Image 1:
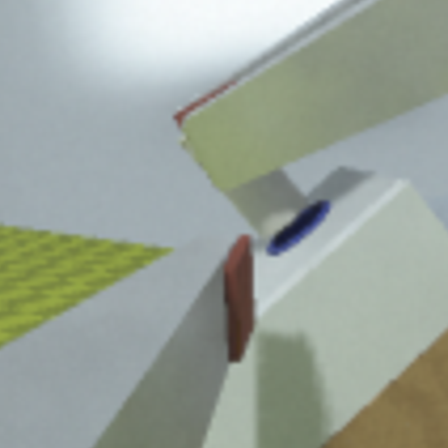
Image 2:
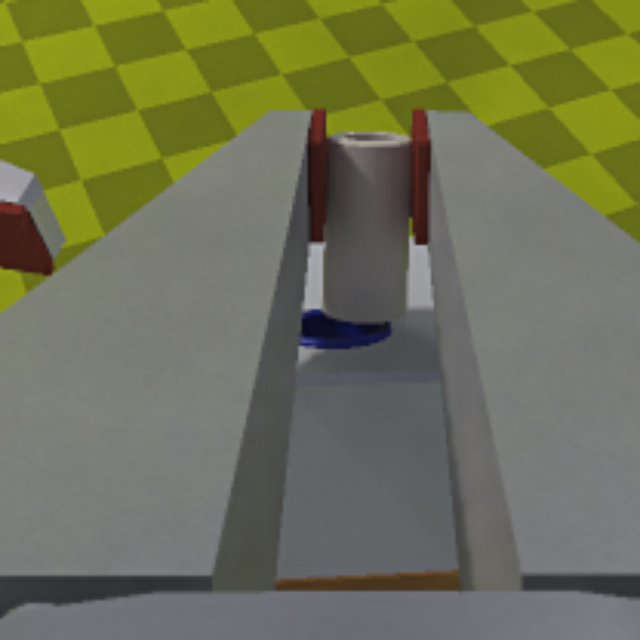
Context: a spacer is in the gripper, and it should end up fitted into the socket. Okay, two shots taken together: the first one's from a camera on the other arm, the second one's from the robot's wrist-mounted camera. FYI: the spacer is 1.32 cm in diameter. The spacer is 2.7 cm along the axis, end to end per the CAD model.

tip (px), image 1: [284, 218]
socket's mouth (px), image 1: [297, 225]
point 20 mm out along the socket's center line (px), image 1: [237, 153]
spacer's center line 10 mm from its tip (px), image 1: [255, 183]
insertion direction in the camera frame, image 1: [0.59, 0.74, 0.33]
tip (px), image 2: [364, 310]
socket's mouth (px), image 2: [334, 323]
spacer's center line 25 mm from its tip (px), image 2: [370, 152]
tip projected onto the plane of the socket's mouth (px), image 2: [364, 321]
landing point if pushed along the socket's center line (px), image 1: [289, 225]

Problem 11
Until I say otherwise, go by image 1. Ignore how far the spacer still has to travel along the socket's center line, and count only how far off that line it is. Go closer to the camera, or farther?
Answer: Closer.

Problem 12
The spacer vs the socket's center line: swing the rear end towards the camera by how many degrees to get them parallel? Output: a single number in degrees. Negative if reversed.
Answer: 2

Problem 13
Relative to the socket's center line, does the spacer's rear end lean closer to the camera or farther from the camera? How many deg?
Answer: farther, 2°
